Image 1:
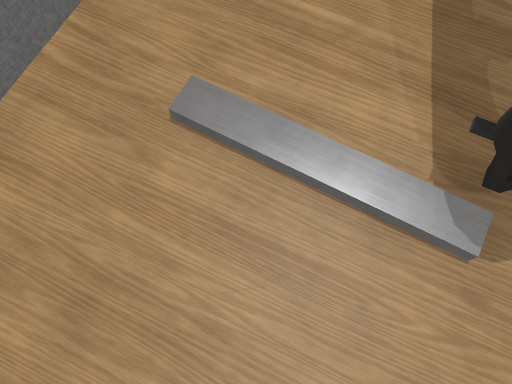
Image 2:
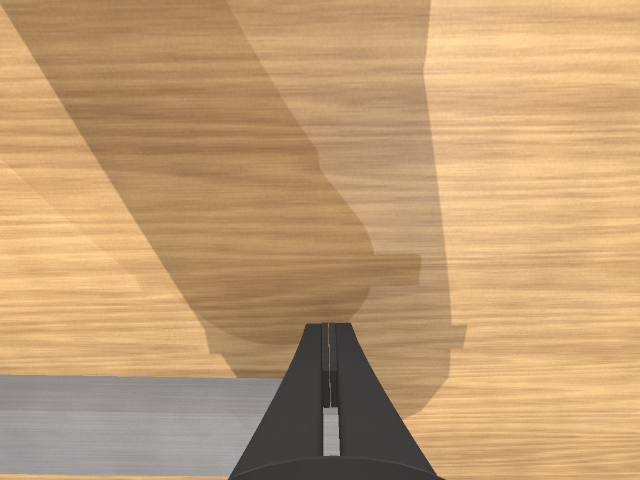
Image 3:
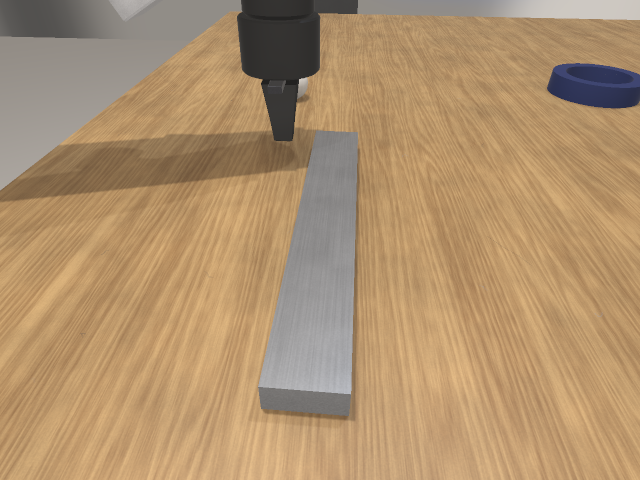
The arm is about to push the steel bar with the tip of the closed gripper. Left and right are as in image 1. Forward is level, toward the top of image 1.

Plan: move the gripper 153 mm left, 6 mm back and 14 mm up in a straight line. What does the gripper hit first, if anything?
The steel bar
